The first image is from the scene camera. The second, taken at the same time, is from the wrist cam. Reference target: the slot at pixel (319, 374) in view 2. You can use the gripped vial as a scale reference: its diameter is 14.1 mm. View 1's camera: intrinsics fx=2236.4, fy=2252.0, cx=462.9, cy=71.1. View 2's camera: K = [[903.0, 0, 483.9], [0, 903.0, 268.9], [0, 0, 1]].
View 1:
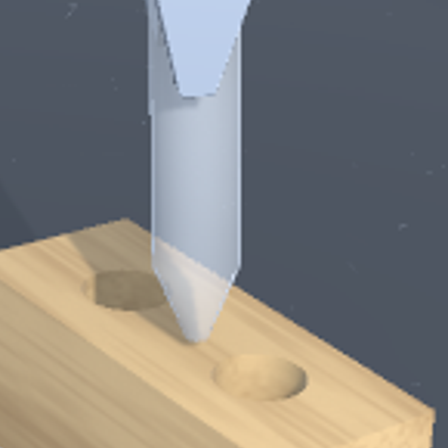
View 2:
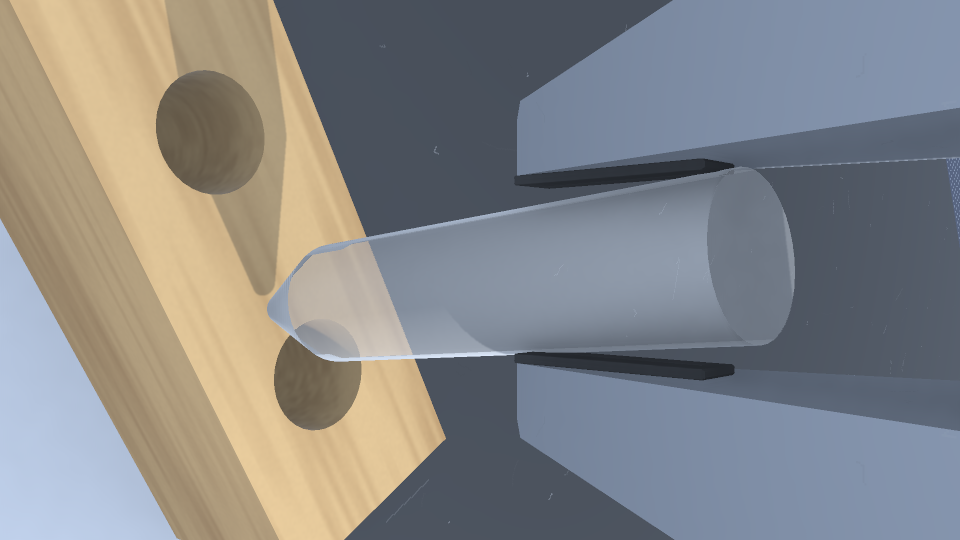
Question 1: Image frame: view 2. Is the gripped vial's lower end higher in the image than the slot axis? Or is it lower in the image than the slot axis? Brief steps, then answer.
Tip at x=278, y=309, slot at x=319, y=374
Gap along the axis ≈ 2.4 mm
Pushed straight in, it lands at x=267, y=308
Its miss has a component of 61.1 px up in the image
Scale that way ≈ 7.44 px/mm
Offset = 61.1 / 7.44 = 8.2 mm
Answer: Higher
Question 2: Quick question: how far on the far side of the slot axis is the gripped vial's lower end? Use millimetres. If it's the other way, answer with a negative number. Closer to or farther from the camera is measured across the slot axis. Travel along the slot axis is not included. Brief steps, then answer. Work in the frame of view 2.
View 2: tip at x=278, y=309, slot at x=319, y=374
View 1: tip at x=197, y=337, slot at x=259, y=377
Let g be the gap along the axis, d the offset away from view 2's camera, and s the offset downward in view 2
s ≈ -8.2 mm
In view 2 it looks -6.3 mm out along the axis: 0.64 g + 0.77 d + 0.04 s = -6.3
In view 1 it looks 5.5 mm out along the axis: 0.88 g + 0.05 d - 0.47 s = 5.5
Solving: g = 2.4 mm, d = -9.8 mm
Answer: -9.8
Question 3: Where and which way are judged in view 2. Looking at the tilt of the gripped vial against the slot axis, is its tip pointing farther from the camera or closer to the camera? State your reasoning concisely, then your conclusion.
Tip at x=278, y=309
50 mm back along its center line: x=584, y=274
If it were straight, that would be at x=606, y=324
The difference has a component of 22.0 px closer to the camera
At about 6.06 px/mm, that's 22.0 / 6.06 = 3.6 mm
Its back end leans asin(3.6 / 50) = 4° that way, so its tip points farther from the camera
Answer: Farther
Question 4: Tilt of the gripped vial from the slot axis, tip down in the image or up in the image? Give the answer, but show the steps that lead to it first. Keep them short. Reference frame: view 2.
Tip at x=278, y=309
50 mm back along its center line: x=584, y=274
If it were straight, that would be at x=606, y=324
The difference has a component of 45.8 px up in the image
At about 10.79 px/mm, that's 45.8 / 10.79 = 4.2 mm
Its back end leans asin(4.2 / 50) = 5° that way, so its tip points down in the image
Answer: Down
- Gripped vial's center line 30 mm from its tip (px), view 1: x=196, y=159
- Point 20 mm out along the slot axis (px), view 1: x=270, y=263
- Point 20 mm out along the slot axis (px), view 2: x=423, y=386
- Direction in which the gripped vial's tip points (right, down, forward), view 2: [-0.72, 0.09, 0.69]
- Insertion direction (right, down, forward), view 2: [-0.76, 0.00, 0.65]
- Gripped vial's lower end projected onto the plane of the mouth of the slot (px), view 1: x=196, y=350
